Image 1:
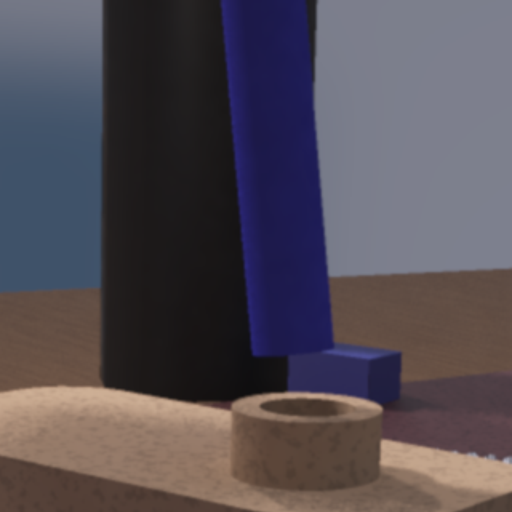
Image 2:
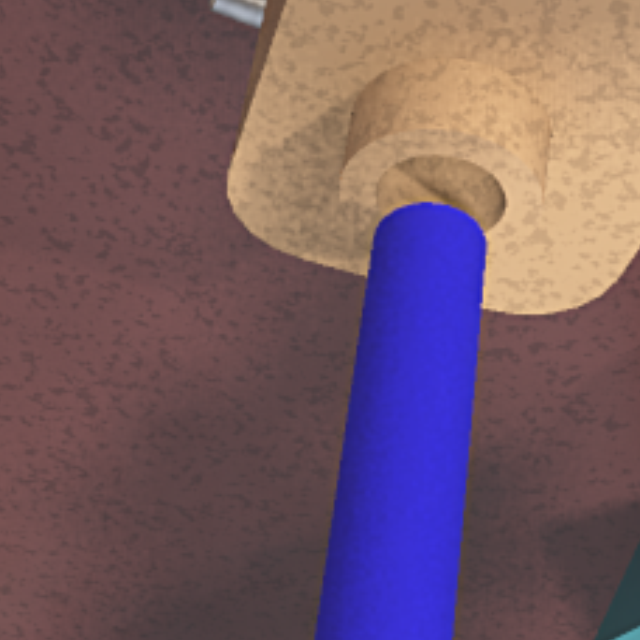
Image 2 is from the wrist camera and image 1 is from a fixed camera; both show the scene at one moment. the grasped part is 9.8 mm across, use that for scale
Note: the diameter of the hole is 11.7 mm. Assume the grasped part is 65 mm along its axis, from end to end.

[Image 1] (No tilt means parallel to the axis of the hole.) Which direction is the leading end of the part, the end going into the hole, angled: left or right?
right

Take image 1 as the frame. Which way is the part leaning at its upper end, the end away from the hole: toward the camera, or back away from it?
Back away from it

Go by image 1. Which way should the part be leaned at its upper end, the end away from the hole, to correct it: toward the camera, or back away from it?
Toward the camera

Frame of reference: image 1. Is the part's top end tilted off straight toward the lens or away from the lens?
Away from the lens, 4 degrees.

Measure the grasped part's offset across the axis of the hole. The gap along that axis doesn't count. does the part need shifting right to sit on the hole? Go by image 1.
yes

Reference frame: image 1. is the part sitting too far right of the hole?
no

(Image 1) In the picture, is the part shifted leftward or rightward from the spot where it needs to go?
It's shifted leftward.
